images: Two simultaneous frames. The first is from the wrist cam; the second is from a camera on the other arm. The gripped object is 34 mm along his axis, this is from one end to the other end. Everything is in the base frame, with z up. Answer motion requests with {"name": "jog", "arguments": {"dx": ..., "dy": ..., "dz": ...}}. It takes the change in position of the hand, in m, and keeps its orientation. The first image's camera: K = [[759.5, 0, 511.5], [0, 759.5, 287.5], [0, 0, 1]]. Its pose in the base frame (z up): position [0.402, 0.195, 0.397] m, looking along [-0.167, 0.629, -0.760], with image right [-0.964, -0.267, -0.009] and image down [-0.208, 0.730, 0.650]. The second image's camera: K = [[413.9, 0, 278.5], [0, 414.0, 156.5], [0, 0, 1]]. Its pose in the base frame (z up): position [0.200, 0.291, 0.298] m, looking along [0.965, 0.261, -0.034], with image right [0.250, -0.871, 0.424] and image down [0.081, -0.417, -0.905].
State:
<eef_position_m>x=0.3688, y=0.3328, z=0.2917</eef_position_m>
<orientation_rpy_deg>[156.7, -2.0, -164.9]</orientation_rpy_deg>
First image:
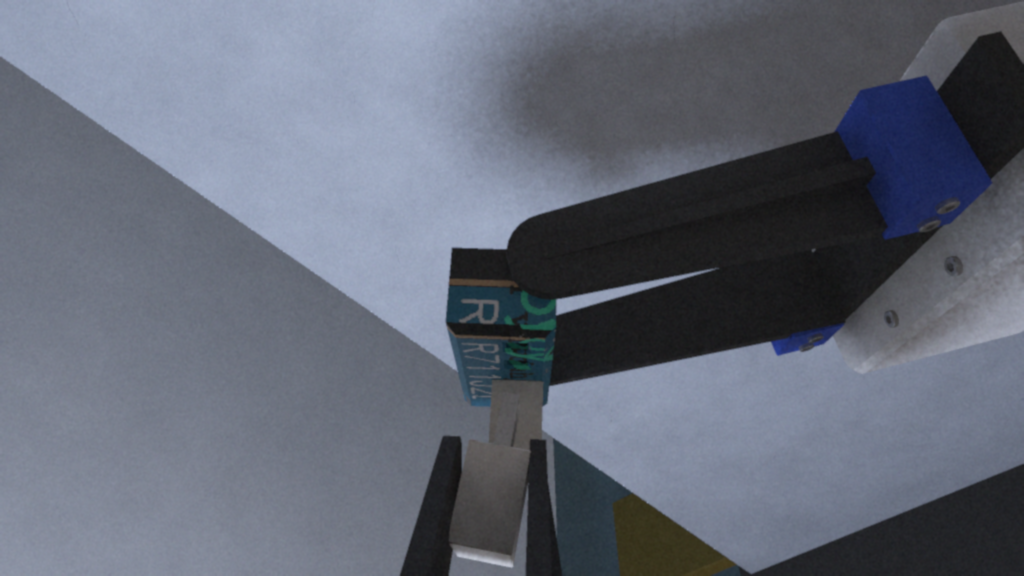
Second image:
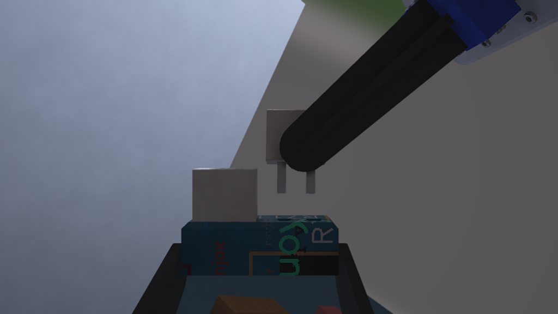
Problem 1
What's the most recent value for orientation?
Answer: [156.7, -2.0, -164.9]
